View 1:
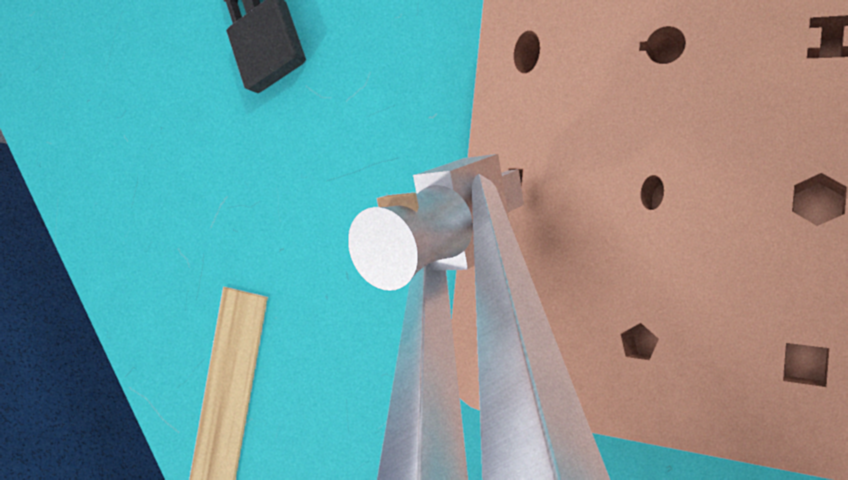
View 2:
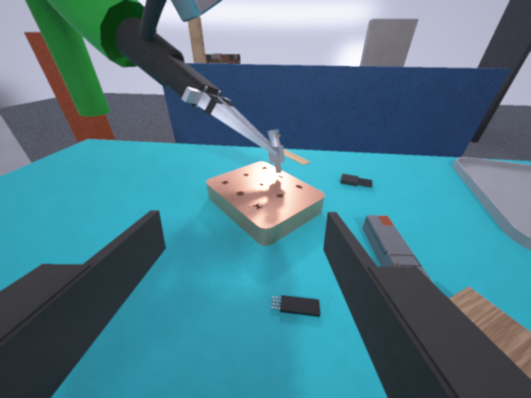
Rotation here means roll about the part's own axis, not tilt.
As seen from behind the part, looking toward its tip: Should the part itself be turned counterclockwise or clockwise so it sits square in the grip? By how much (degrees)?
Counterclockwise, 29°

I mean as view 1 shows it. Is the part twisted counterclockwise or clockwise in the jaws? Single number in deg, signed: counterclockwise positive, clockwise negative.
-29

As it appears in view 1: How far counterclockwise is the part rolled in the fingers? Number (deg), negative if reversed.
-29
